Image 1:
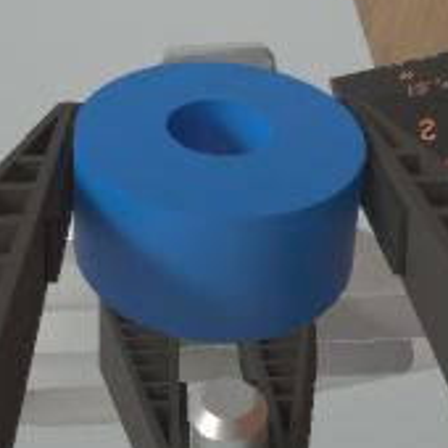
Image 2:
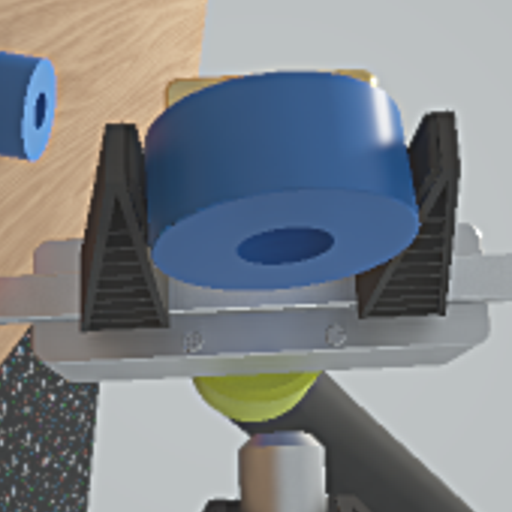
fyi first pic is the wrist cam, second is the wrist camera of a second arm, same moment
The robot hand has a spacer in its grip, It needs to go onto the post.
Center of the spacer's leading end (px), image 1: [212, 235]
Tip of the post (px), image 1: [228, 397]
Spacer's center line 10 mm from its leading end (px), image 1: [216, 175]
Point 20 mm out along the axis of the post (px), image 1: [225, 279]
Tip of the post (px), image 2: [280, 435]
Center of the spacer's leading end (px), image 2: [285, 246]
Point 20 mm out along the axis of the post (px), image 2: [275, 298]
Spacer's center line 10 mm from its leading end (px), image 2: [278, 187]
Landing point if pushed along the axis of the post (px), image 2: [292, 435]
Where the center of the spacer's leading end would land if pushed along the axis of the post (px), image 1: [216, 405]
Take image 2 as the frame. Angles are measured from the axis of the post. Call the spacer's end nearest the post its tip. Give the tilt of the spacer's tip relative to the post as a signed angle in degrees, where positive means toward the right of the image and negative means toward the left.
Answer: +4°
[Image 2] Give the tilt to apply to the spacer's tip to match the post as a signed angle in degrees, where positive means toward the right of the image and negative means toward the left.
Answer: -4°
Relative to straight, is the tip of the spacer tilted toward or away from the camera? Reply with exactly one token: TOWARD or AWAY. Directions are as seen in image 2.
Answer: TOWARD
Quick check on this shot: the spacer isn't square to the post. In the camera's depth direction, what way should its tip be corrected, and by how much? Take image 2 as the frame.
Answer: Away from the camera, 5°
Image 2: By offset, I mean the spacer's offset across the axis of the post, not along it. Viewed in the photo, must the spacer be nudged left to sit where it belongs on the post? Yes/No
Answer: Yes
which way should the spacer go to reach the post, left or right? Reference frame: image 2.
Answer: left
